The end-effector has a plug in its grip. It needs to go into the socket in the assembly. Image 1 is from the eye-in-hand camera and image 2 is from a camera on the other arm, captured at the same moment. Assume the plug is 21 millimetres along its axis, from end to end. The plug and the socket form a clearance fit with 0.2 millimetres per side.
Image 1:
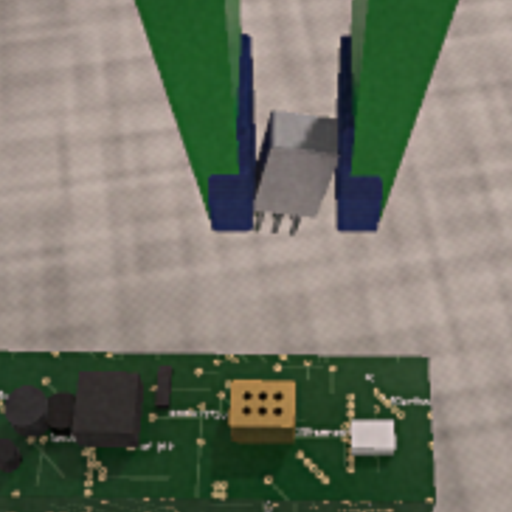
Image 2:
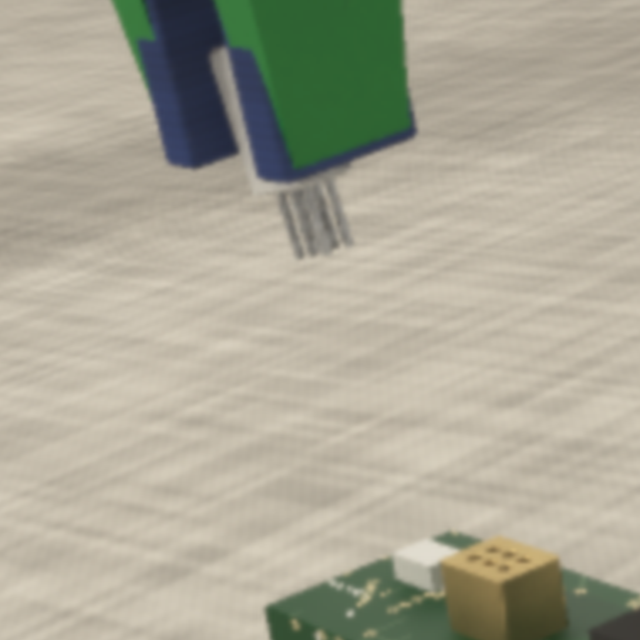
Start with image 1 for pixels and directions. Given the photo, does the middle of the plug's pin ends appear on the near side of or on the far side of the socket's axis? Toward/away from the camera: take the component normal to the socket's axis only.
far side
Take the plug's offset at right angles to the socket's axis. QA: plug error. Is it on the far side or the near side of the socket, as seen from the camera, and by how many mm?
Far side, 12.6 mm
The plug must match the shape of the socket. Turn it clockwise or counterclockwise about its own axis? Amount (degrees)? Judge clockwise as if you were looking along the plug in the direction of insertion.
0°
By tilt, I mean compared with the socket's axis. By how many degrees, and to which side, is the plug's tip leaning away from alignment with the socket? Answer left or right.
12 degrees, left
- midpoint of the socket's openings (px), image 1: x=262, y=403
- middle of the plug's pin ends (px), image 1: x=274, y=223
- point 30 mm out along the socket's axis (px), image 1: x=256, y=322
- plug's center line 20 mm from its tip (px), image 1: x=304, y=136
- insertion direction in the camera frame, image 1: [0.01, 0.50, 0.87]
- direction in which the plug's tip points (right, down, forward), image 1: [-0.20, 0.51, 0.83]
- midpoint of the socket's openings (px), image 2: x=499, y=558
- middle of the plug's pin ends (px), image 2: x=325, y=252
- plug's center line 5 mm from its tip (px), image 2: x=309, y=202
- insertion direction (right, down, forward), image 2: [0.13, 0.93, 0.36]
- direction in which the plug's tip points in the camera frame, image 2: [0.28, 0.94, 0.21]
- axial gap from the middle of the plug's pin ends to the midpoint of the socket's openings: 35.5 mm
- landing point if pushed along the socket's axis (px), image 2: x=384, y=595
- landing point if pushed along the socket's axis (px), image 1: x=278, y=332
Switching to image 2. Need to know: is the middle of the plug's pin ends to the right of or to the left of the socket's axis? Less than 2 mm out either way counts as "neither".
left
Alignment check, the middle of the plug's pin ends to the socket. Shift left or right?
right
